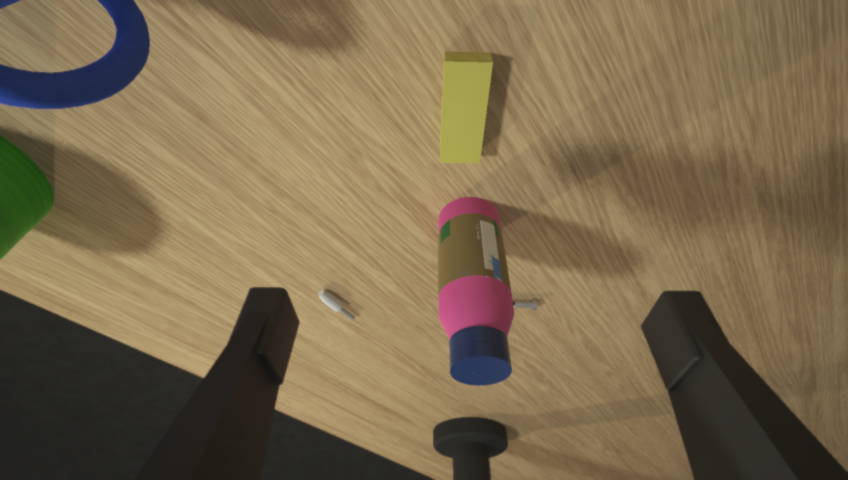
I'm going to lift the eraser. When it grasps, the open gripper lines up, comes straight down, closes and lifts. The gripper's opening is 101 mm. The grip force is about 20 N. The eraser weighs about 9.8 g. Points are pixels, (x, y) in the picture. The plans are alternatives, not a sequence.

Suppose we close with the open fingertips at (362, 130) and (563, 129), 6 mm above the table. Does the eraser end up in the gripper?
Yes.

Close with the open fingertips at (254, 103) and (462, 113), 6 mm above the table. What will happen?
A finger hits the eraser on the way in.

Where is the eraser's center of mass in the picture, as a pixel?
(463, 111)

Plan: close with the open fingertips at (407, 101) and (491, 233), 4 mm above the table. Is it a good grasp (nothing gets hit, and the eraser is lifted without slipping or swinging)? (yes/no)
no

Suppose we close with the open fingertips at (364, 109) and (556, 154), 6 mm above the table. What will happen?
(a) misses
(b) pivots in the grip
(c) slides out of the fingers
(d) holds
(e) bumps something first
d

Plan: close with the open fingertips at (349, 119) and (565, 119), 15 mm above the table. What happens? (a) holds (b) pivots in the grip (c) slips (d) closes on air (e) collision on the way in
d
